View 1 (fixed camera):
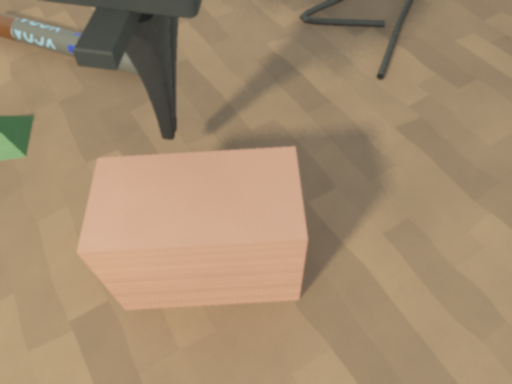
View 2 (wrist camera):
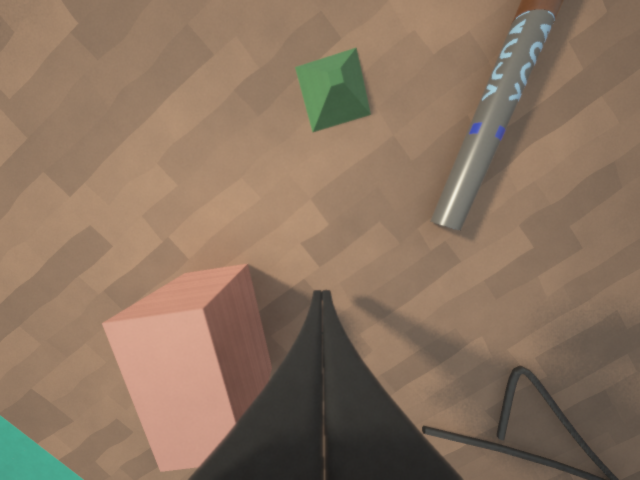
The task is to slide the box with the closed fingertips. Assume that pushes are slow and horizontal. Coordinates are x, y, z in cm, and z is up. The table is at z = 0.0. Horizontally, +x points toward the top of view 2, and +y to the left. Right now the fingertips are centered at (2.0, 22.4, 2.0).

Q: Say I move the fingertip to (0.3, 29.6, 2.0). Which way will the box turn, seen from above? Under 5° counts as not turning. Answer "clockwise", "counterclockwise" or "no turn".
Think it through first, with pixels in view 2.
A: The push goes from (321, 293) to (191, 323).
In view 2, it goes mostly left.
The center of mass is at (210, 351). Projected to the push's height, it's at (216, 342).
The push's line passes above the center of mass.
Pushing left, above the center of mass, turns it counterclockwise.
Answer: counterclockwise
